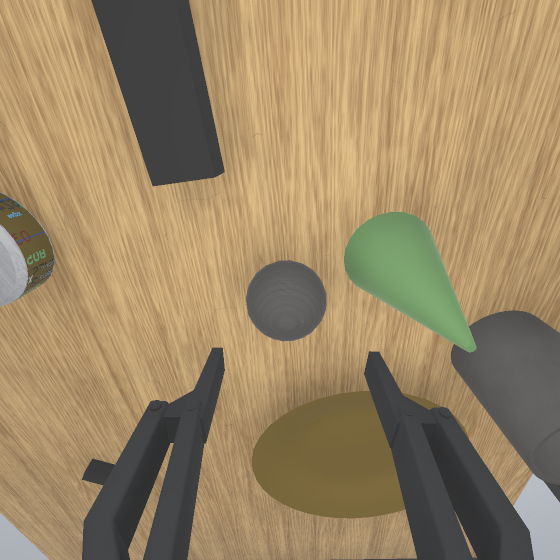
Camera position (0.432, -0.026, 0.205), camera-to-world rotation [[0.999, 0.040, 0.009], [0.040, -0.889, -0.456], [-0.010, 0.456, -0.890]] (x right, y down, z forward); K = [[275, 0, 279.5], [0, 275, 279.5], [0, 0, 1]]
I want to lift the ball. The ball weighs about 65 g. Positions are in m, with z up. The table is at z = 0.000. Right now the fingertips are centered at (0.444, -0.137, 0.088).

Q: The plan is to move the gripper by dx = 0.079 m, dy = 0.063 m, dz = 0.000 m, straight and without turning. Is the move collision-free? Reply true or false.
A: false

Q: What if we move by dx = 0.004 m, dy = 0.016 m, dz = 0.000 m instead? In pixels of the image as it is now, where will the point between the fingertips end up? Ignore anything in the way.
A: (304, 339)

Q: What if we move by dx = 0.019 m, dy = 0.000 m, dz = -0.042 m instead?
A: (320, 318)
